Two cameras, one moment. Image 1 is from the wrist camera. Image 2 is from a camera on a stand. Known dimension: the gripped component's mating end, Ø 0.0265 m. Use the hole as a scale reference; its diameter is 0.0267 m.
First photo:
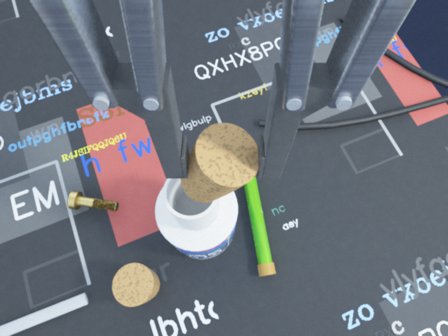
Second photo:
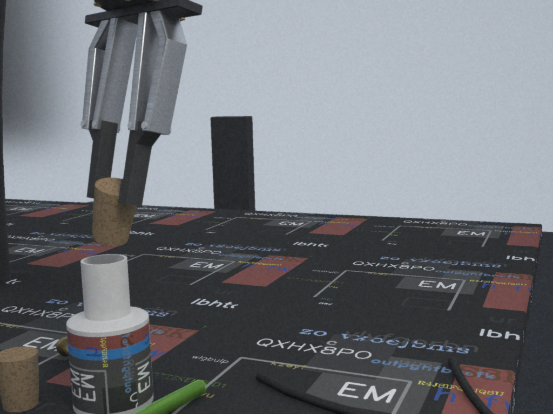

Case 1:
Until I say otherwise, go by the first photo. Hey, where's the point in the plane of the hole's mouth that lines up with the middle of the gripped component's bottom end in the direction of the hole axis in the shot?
(204, 189)
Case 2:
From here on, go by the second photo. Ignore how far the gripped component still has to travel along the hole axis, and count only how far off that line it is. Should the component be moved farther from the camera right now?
Yes
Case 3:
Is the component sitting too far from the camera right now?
No
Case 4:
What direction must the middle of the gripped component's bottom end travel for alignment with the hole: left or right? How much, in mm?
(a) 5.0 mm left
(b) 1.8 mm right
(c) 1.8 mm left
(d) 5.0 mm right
a
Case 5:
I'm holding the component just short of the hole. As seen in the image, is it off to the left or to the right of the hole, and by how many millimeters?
To the right, 5.0 mm
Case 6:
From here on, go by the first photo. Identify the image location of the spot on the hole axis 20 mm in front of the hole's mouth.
(187, 180)
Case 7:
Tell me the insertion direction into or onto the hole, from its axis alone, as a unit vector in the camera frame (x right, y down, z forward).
[0.00, 0.34, 0.94]
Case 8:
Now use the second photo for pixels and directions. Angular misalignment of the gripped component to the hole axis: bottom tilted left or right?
Left
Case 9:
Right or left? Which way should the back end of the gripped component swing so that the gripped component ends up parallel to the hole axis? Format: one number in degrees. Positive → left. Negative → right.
10.1
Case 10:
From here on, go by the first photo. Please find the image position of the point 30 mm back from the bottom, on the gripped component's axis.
(223, 159)
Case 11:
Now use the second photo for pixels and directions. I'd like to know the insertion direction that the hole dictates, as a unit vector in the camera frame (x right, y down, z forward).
[0.03, 0.99, 0.16]
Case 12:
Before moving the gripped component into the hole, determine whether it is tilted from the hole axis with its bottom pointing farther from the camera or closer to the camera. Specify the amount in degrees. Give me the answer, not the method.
Farther, 16.9°
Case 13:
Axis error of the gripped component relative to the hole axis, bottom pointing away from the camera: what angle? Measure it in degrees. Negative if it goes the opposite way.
16.9
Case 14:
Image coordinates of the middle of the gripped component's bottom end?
(110, 237)
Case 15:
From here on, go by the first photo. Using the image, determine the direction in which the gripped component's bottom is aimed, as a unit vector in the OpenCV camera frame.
[-0.34, 0.33, 0.88]
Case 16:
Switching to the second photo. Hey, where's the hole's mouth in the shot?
(104, 259)
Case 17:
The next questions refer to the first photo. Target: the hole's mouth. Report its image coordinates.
(190, 191)
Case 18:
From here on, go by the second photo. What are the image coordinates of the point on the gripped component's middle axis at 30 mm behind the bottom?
(116, 196)
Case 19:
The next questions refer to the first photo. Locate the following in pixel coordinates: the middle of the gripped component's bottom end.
(203, 180)
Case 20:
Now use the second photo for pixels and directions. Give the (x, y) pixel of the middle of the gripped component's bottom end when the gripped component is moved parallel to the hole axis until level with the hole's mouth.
(111, 260)
